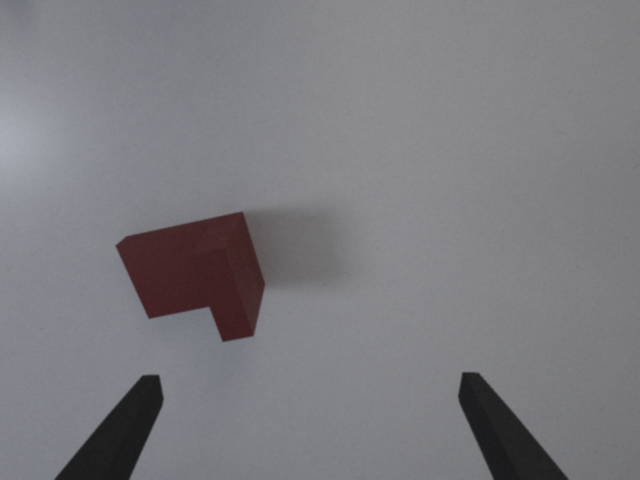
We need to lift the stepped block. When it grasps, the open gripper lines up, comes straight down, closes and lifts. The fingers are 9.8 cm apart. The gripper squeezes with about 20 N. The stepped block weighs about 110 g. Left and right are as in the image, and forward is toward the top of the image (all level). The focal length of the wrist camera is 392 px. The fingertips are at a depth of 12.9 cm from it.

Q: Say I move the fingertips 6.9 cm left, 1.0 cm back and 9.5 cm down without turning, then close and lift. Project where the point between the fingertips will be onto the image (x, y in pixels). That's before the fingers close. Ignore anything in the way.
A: (189, 278)

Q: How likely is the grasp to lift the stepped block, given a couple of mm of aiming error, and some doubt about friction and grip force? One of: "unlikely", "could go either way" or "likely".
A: likely

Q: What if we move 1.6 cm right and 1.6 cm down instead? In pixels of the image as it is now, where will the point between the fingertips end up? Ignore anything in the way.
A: (356, 353)

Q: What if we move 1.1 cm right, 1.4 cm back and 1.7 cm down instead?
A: (339, 380)

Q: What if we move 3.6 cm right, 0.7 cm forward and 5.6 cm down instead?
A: (390, 282)

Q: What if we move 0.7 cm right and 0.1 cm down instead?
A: (334, 383)
